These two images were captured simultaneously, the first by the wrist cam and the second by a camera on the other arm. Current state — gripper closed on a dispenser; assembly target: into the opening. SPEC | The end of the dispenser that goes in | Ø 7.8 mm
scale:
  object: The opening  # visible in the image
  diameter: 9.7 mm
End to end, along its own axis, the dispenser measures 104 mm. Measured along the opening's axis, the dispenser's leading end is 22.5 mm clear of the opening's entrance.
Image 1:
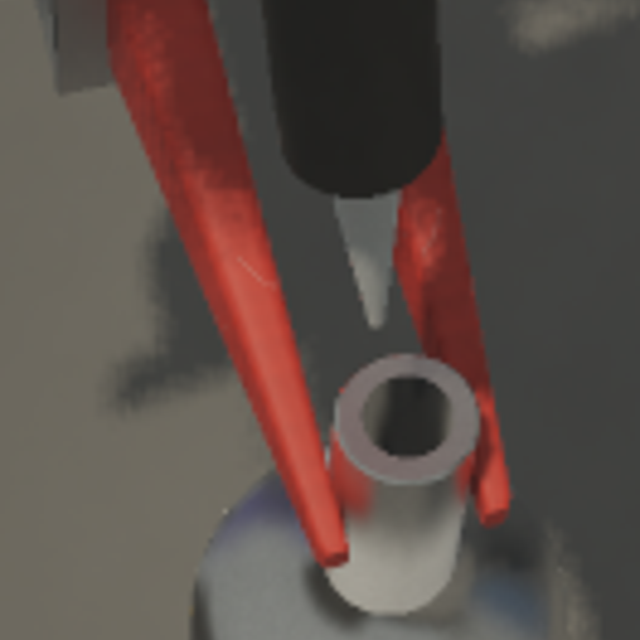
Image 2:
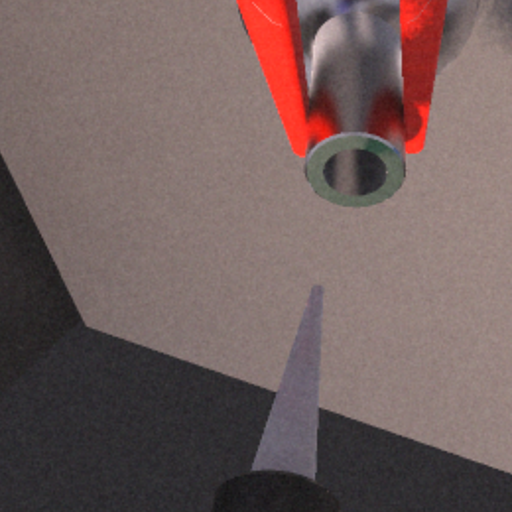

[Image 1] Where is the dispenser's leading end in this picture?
(376, 320)
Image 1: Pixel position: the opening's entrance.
(408, 416)
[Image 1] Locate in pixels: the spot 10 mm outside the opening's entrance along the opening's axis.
(414, 368)
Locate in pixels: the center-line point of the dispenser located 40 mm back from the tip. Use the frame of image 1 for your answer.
(356, 76)
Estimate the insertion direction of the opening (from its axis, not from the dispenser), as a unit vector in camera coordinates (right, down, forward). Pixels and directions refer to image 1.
[-0.14, 0.65, 0.75]
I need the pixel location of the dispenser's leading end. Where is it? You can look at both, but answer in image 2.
(317, 288)
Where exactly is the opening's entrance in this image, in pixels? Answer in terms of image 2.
(355, 173)
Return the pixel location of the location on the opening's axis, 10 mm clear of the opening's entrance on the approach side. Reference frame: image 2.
(354, 219)
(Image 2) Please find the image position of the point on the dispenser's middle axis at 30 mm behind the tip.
(280, 488)
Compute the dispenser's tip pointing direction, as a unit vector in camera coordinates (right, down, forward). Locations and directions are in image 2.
[0.03, -0.70, 0.71]
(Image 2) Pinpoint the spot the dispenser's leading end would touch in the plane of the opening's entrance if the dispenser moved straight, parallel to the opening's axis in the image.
(323, 176)
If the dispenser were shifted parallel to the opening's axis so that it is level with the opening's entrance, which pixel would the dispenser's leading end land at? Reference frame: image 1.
(364, 430)
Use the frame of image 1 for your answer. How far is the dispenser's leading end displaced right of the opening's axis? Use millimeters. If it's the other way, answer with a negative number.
-4
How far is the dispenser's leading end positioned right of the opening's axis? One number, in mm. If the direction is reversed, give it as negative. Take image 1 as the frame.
-4
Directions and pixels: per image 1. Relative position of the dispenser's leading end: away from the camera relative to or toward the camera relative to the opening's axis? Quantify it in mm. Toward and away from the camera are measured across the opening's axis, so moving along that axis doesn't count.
Toward, 2 mm
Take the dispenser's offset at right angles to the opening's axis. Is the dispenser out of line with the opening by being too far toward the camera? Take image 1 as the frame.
Yes
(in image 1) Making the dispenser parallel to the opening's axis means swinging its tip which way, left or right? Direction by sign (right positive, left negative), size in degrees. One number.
-6
